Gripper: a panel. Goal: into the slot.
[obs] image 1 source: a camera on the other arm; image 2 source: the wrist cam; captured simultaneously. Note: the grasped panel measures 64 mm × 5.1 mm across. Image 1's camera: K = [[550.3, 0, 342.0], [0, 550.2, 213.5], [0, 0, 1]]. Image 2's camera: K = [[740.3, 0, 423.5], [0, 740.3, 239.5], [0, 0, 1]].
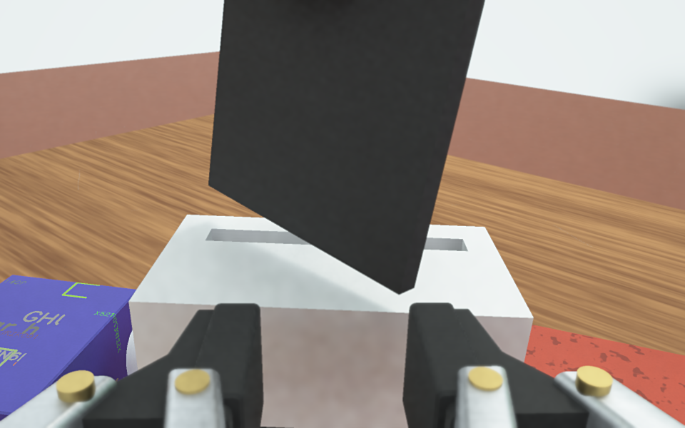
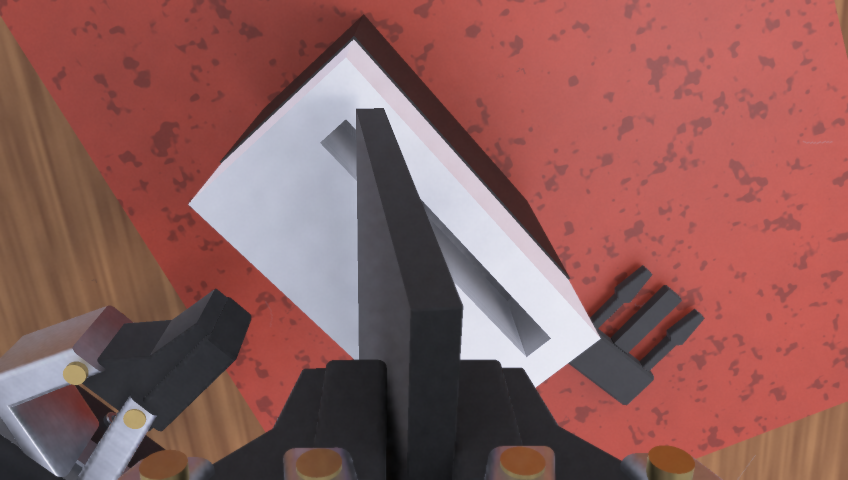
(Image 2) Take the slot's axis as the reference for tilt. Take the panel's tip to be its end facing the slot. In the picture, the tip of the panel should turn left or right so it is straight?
right

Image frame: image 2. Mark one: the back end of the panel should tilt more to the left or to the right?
left

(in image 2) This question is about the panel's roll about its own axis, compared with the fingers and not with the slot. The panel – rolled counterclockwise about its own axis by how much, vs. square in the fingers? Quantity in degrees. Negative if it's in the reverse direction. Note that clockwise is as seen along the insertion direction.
0

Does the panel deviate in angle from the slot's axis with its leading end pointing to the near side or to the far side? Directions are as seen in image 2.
Near side

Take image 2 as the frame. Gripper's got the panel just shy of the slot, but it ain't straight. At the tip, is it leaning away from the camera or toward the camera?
Toward

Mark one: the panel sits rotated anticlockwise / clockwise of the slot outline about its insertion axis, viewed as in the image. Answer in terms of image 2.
clockwise

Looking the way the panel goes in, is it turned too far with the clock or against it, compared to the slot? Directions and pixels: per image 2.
With it
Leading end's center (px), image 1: (297, 230)
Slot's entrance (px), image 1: (337, 239)
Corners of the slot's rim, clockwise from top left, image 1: (211, 228), (463, 238), (468, 251), (205, 240)
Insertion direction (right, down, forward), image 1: [-0.04, 0.92, 0.40]
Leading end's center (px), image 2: (370, 265)
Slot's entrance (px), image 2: (442, 246)
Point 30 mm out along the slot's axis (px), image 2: (453, 310)
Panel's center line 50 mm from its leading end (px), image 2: (402, 426)
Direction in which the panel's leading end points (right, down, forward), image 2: [-0.15, -0.42, 0.89]
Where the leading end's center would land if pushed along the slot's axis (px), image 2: (371, 250)
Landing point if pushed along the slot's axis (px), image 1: (297, 259)

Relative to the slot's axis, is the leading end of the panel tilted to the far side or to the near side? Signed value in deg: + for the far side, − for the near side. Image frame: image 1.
-2

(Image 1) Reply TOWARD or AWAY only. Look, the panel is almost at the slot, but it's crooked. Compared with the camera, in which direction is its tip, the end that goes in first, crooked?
TOWARD

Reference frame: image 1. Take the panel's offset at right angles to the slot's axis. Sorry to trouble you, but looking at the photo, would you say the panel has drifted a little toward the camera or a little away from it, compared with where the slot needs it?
toward

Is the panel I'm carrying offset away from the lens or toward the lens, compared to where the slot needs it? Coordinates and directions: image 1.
It's offset toward the lens.
